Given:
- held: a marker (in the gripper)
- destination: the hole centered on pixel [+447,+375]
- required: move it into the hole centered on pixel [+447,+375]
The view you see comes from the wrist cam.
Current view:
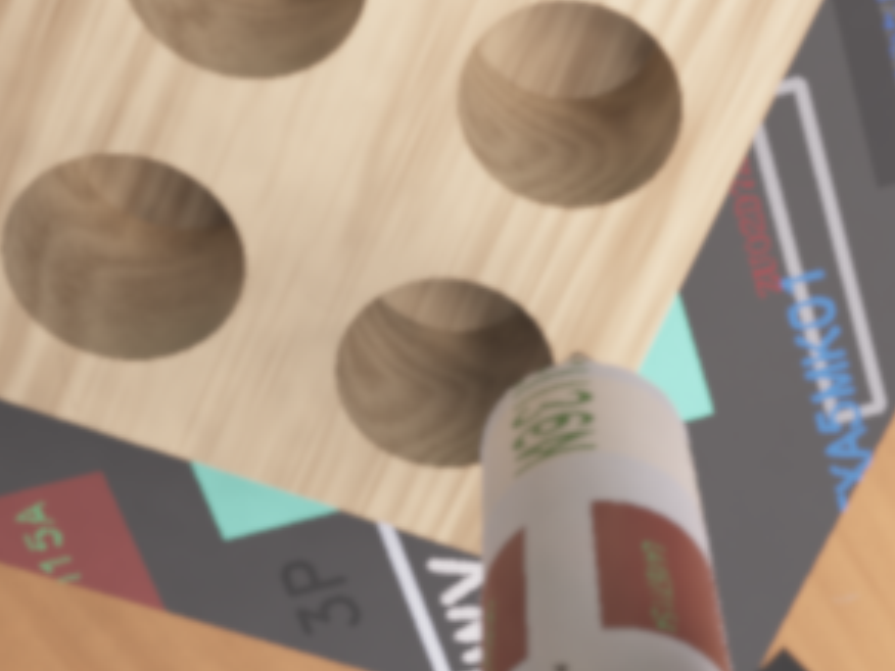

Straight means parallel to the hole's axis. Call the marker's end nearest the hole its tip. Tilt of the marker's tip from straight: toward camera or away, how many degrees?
Away, 2°
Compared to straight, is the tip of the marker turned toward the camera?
No
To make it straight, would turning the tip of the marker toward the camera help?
Yes
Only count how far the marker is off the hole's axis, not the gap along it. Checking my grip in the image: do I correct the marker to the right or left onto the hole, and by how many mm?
Left, 13.5 mm
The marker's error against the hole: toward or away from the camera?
Toward
